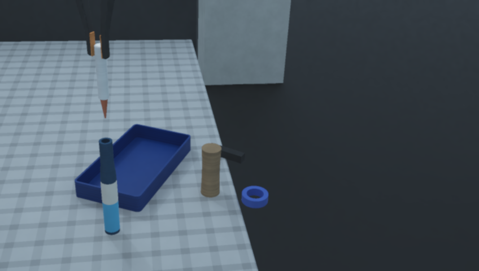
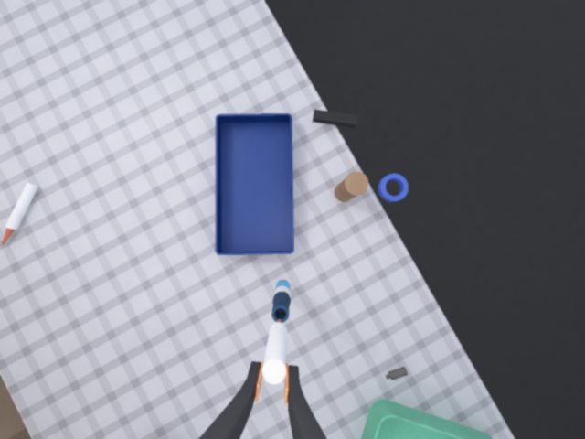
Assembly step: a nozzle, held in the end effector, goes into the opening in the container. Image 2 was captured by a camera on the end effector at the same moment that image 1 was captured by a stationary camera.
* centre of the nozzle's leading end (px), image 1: (105, 117)
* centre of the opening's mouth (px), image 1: (105, 140)
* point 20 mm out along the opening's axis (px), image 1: (104, 124)
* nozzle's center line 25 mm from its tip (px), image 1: (103, 97)
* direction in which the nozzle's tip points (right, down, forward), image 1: [-0.05, 0.87, 0.49]
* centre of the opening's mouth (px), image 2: (280, 314)
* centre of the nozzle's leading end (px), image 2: (279, 320)
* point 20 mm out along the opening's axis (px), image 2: (279, 321)
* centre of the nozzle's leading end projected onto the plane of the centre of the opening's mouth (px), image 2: (280, 310)
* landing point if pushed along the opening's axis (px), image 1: (107, 139)

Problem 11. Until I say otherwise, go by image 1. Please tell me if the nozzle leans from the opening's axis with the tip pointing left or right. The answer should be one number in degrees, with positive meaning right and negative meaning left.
0.0

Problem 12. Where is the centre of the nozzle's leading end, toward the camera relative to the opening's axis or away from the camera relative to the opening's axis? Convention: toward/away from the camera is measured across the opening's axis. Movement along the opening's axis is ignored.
away

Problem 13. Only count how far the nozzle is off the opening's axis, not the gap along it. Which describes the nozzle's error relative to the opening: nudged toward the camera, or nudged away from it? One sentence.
It's nudged away from the camera.
